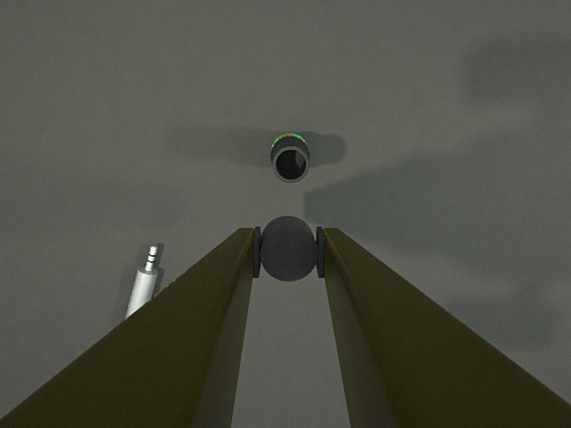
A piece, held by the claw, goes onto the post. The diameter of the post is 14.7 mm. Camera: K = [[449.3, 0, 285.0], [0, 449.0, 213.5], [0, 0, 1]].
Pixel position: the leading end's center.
(287,241)
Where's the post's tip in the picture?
(290,164)
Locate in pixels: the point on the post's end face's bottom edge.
(290,183)
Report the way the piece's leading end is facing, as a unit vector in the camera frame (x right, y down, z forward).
[-0.04, -0.25, 0.97]
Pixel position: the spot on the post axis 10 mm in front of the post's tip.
(291,168)
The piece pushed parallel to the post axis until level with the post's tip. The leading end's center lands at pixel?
(287,235)
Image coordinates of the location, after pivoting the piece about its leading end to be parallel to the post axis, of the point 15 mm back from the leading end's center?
(287,254)
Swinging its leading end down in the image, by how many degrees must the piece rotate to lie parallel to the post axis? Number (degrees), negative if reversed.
0
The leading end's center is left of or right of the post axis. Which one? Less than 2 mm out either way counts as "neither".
neither
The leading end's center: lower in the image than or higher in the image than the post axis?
lower
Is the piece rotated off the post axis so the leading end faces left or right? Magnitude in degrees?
left, 2°
